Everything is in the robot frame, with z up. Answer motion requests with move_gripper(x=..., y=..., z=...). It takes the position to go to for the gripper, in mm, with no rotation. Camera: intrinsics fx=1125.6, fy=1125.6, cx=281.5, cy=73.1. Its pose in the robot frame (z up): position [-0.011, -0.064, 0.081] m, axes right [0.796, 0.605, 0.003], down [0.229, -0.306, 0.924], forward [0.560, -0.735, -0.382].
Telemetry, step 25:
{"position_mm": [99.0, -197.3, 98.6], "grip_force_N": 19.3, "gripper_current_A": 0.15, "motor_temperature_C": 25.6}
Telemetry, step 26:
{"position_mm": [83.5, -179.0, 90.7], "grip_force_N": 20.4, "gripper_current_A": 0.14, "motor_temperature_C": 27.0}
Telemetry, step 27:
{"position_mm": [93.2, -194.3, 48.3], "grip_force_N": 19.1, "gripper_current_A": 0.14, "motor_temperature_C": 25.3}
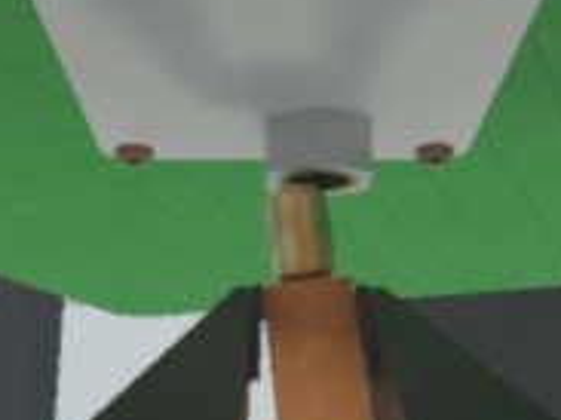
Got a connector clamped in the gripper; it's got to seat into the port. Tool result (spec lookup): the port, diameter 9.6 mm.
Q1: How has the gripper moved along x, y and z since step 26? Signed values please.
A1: [9.7, -15.3, -42.4]
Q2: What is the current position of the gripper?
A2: [93.2, -194.3, 48.3]
